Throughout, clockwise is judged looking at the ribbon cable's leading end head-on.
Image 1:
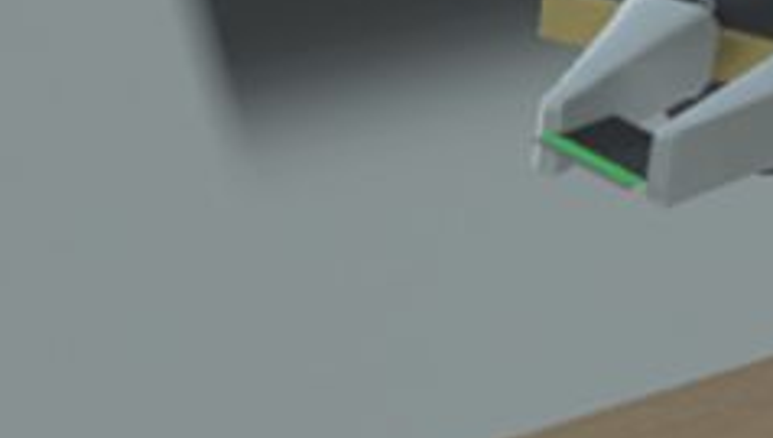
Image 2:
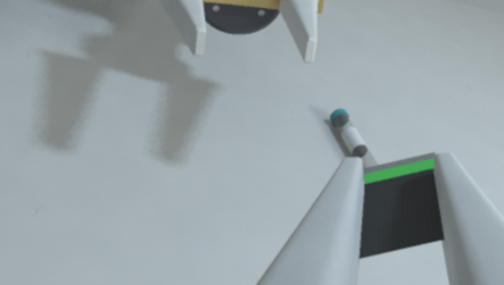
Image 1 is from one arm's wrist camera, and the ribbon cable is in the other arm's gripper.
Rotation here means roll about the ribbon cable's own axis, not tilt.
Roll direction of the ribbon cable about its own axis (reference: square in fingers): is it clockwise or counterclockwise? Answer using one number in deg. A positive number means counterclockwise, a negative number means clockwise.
-12
